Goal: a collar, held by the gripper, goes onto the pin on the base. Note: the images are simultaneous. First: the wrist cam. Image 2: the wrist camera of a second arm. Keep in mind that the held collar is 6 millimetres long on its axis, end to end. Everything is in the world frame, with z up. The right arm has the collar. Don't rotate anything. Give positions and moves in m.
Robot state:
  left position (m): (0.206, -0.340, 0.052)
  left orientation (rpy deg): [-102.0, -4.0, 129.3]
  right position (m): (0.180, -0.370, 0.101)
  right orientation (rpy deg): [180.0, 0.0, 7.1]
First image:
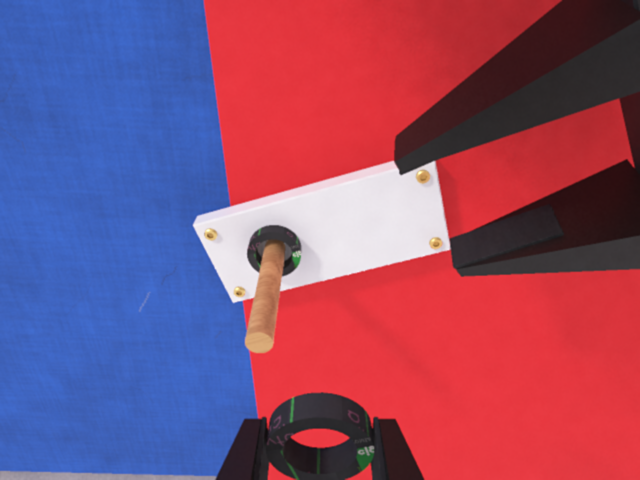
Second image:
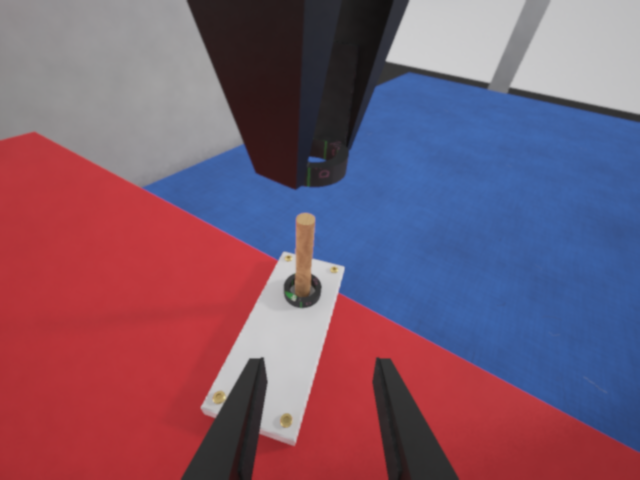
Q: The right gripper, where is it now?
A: (0.180, -0.370, 0.101)
